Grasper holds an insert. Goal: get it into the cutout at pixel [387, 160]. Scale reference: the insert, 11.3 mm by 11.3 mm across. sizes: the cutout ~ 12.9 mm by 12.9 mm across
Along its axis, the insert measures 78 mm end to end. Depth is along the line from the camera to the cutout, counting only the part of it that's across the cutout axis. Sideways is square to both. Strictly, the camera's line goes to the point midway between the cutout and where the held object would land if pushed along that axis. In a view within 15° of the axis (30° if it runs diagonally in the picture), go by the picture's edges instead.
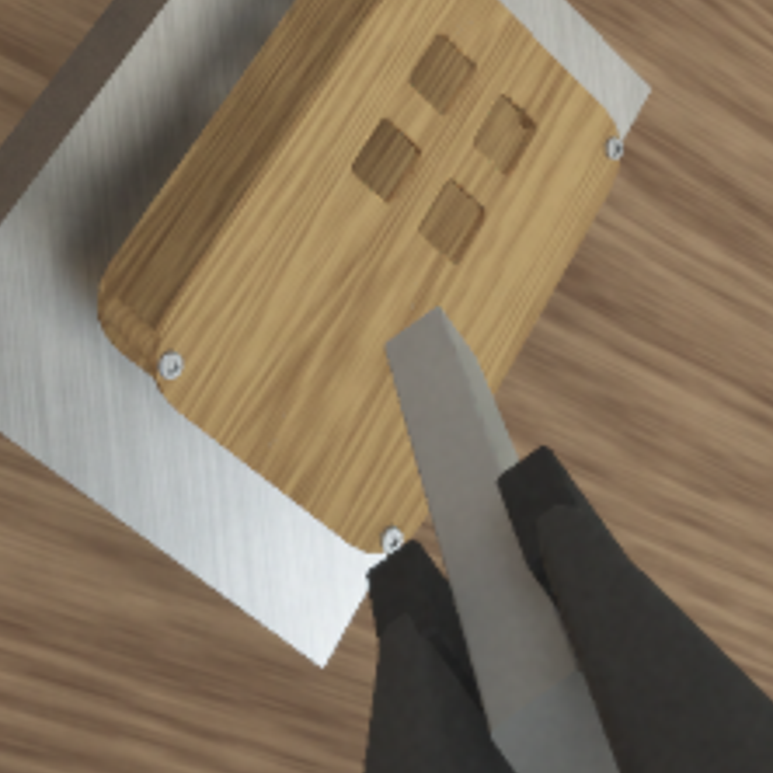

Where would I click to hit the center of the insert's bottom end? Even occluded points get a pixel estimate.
(430, 353)
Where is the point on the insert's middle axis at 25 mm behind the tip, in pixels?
(461, 442)
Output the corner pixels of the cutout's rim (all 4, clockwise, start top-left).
(384, 115), (424, 152), (390, 206), (349, 169)
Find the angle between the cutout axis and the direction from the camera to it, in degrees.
37°
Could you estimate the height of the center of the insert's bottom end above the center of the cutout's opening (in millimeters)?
45.3 mm
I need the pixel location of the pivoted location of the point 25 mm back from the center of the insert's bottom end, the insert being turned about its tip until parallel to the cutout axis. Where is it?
(533, 420)
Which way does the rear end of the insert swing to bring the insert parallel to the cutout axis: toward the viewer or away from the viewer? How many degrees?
Away, 21°
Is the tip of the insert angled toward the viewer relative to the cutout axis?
No
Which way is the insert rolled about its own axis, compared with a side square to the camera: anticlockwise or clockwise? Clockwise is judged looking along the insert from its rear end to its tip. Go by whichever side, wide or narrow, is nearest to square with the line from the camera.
Anticlockwise
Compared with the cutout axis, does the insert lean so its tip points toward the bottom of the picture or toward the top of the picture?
Up
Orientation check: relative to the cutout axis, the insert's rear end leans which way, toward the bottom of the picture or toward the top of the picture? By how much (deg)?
Down, 17°
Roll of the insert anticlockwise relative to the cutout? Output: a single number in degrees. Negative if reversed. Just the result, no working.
-12
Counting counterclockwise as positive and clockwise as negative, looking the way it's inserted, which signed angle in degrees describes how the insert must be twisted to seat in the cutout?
12°
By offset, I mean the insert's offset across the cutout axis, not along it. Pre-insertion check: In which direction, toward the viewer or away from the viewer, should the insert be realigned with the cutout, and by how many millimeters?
Away from the viewer, 10.9 mm
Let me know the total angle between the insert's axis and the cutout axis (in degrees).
26°
